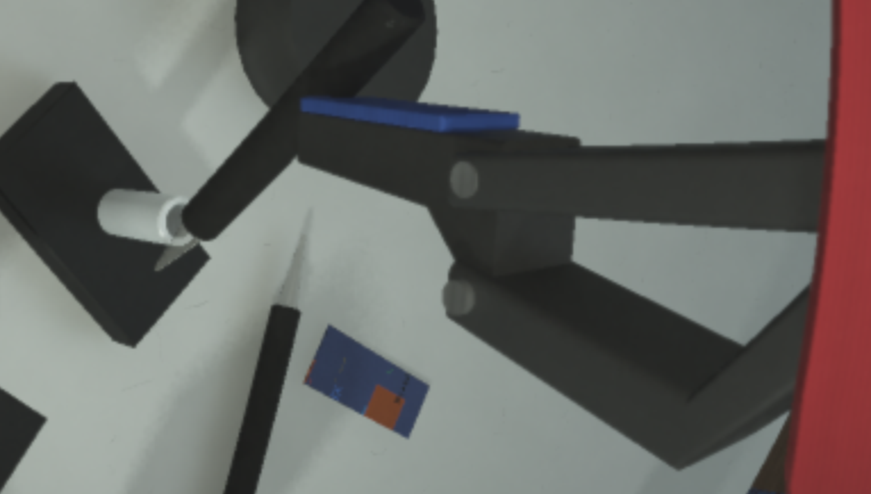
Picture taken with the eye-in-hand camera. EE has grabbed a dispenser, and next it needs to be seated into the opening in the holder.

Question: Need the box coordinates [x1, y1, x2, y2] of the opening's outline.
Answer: [165, 203, 194, 238]
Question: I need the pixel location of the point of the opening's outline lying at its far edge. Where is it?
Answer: [193, 223]
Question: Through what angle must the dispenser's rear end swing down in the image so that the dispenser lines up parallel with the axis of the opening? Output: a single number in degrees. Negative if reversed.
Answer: 30
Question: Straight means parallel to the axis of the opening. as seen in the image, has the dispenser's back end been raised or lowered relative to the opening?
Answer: it's been raised.
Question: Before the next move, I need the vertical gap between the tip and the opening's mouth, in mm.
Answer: 3
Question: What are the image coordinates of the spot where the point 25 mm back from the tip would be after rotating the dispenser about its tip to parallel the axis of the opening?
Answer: [225, 283]
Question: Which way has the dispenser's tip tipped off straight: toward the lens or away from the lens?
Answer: Away from the lens, by 13°.
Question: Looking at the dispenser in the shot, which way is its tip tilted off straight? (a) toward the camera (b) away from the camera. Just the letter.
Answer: b
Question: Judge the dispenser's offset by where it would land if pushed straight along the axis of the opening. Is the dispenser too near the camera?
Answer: Yes
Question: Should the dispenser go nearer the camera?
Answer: No
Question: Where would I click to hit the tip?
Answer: [156, 268]
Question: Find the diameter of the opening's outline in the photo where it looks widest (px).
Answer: 35
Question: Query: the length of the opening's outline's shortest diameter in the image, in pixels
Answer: 28
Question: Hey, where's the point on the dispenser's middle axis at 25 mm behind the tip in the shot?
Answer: [204, 217]
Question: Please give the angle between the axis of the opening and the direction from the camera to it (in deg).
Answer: 36
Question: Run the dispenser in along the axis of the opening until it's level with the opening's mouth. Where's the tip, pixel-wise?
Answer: [149, 267]
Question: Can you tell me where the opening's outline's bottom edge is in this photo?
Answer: [176, 238]
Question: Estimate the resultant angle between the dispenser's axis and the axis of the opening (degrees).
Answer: 33
